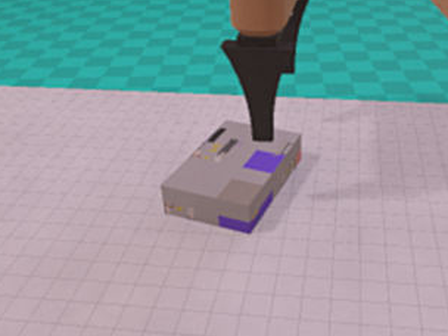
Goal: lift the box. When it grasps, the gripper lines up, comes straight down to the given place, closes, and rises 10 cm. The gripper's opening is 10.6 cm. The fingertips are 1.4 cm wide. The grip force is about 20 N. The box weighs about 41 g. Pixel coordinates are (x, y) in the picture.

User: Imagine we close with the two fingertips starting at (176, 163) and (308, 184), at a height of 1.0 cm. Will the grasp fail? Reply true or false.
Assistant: false
